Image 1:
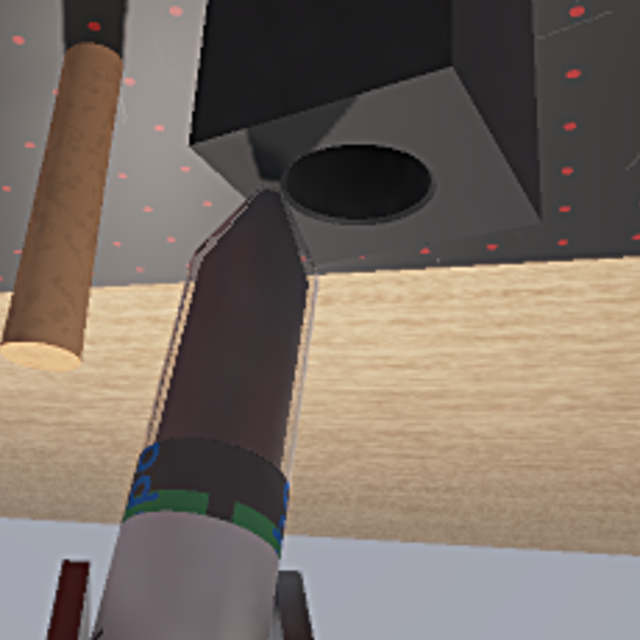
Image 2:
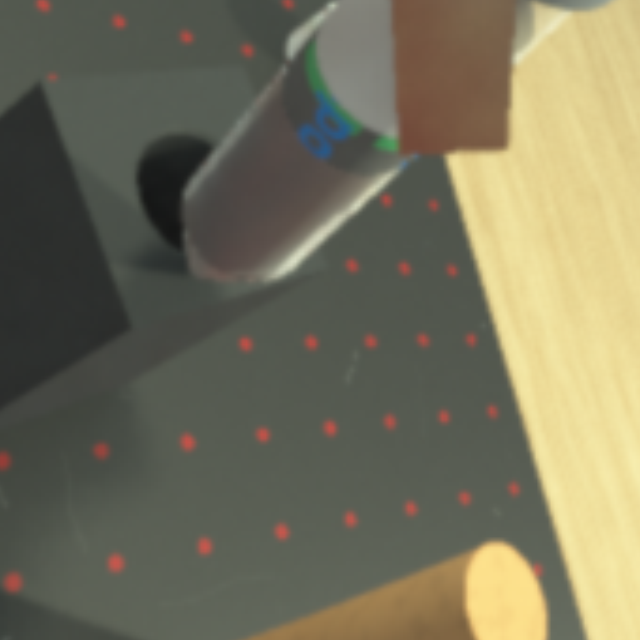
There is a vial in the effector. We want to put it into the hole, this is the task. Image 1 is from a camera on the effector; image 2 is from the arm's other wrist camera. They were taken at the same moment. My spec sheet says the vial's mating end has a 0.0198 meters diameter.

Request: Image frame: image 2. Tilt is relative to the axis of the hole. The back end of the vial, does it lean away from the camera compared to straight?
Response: No

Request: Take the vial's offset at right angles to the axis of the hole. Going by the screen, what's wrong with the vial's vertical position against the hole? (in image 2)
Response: It's low

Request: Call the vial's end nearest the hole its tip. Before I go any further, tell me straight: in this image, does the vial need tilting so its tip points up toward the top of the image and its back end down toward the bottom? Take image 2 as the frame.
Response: Yes

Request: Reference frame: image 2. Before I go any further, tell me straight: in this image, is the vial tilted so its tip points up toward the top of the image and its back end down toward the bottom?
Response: No

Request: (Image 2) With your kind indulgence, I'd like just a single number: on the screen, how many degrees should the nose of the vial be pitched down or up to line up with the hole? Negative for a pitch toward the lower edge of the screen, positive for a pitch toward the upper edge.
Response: +8.0°

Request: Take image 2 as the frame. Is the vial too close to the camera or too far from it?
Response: Too close
